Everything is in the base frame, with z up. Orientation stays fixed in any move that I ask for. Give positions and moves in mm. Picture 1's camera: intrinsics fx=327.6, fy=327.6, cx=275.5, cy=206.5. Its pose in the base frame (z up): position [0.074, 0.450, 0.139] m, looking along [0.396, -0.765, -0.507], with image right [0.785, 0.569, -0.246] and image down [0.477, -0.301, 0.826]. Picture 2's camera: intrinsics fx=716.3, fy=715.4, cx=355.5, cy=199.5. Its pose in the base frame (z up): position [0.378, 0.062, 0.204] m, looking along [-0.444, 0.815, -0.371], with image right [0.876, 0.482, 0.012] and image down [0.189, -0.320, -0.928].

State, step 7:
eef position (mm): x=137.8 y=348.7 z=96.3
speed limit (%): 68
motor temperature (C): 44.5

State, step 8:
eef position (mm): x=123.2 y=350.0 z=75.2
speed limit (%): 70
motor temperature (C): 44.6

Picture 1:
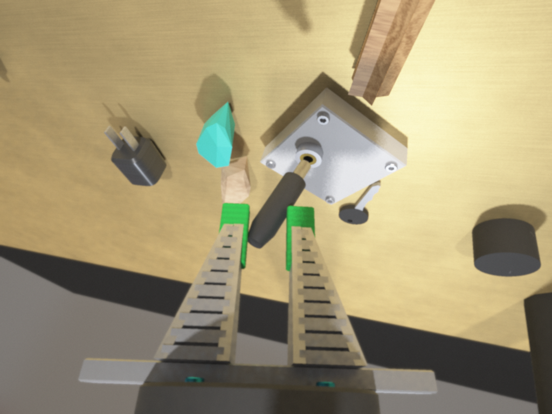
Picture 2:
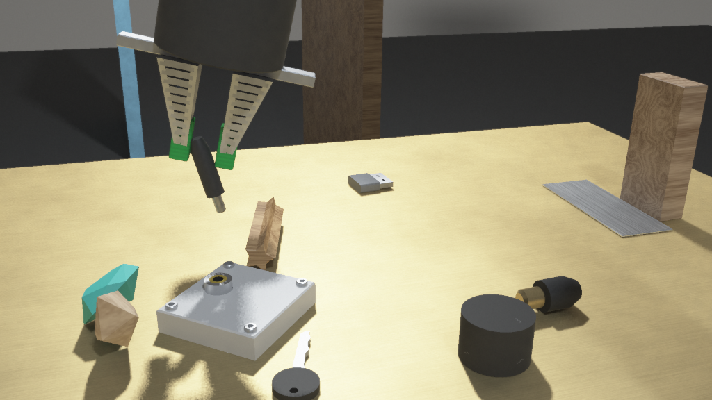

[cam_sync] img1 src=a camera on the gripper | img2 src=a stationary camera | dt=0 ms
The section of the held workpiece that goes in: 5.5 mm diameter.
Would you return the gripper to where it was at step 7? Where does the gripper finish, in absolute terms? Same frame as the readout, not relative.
x=137.8 y=348.7 z=96.3
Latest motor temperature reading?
44.6 C
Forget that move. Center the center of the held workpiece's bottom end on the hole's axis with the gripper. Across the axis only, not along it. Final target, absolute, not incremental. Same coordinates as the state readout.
x=138.8 y=325.0 z=75.2
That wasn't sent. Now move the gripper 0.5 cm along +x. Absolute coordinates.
x=128.2 y=350.0 z=75.2
